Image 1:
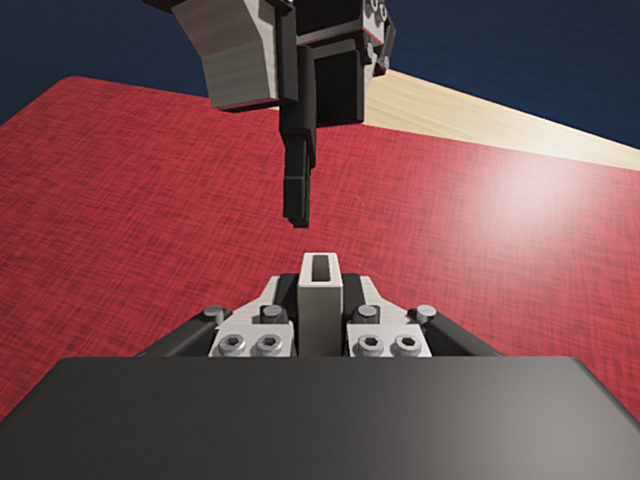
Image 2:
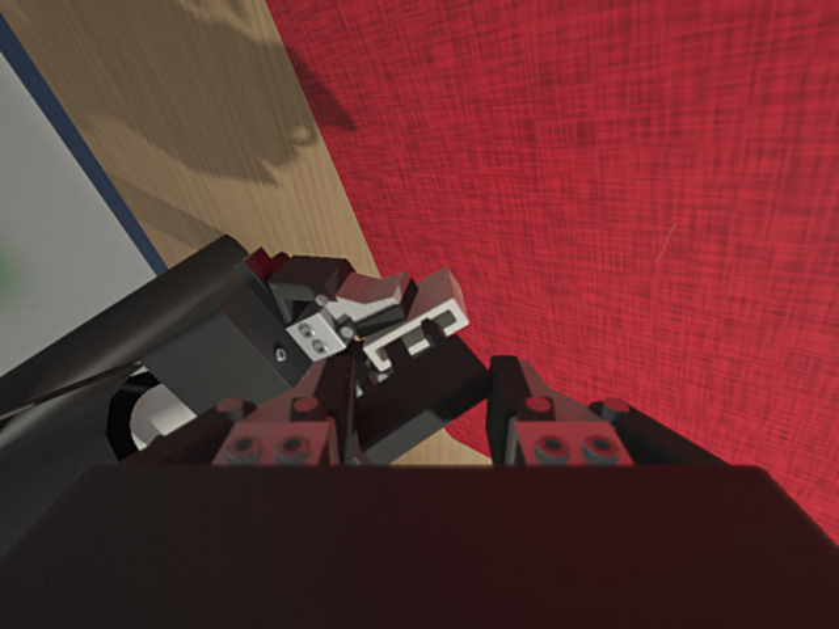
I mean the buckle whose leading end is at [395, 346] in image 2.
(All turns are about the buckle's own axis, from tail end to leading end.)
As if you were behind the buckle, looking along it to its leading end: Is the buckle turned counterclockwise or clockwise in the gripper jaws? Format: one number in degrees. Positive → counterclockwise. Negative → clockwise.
31
